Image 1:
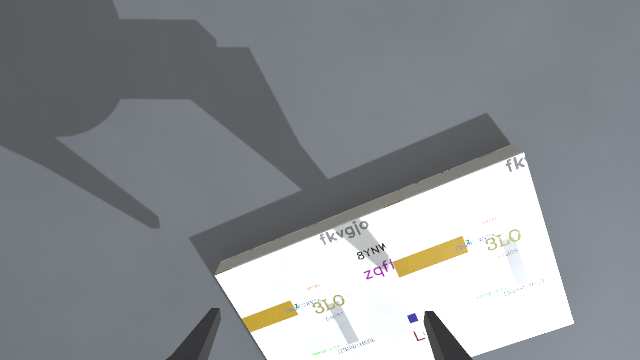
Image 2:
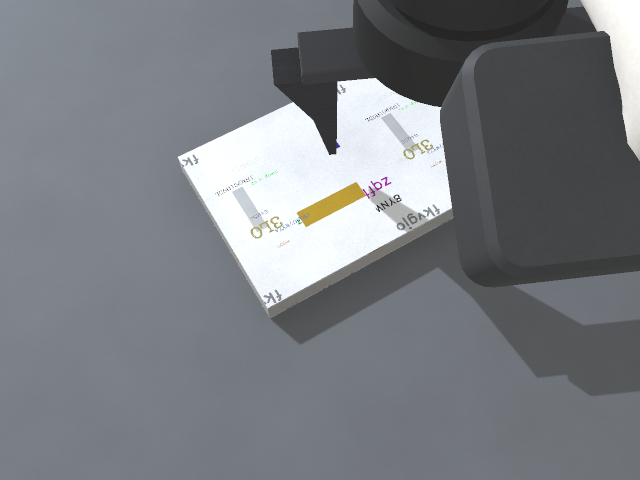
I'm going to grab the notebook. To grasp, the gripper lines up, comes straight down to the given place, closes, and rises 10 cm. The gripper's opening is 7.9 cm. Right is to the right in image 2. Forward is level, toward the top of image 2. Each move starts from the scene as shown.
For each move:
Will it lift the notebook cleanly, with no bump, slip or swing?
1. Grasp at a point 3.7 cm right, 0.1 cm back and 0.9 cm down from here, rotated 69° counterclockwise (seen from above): No
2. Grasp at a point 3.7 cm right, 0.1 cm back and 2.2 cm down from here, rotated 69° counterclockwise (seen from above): No
